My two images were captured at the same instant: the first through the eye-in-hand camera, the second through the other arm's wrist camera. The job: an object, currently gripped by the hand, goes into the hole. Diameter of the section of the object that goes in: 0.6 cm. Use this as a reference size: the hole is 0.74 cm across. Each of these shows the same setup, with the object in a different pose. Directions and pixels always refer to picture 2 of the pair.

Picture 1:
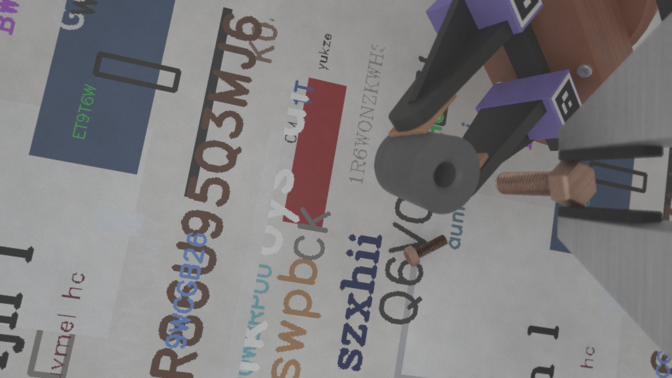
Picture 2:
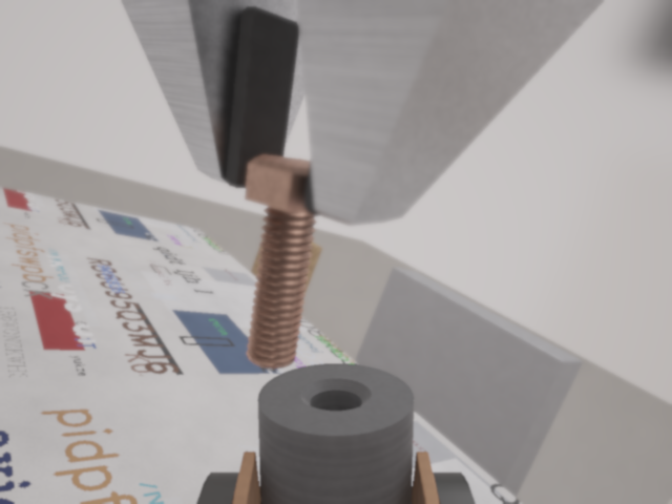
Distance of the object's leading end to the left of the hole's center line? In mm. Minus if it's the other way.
+8.3
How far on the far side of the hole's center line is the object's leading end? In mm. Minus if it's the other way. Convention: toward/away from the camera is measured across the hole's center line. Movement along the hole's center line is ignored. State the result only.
-7.9
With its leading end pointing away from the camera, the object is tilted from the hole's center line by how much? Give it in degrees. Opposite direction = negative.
+7.4
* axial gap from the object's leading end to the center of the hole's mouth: 8.8 mm

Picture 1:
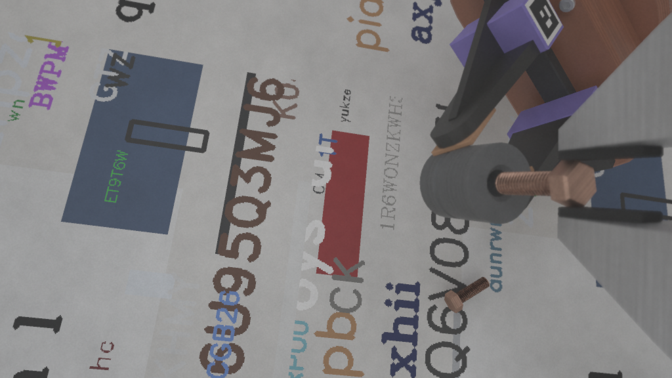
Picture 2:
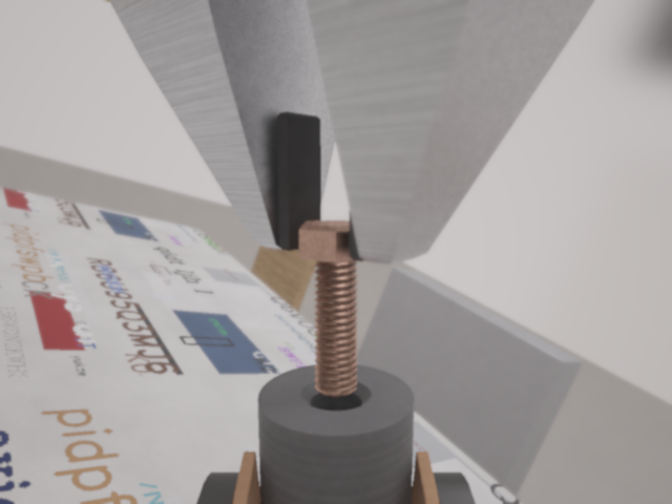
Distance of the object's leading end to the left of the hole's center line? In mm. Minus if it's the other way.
0.0
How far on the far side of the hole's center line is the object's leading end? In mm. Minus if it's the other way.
0.0
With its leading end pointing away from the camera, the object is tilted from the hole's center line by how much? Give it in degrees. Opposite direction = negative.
0.0
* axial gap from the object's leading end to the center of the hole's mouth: 0.8 mm
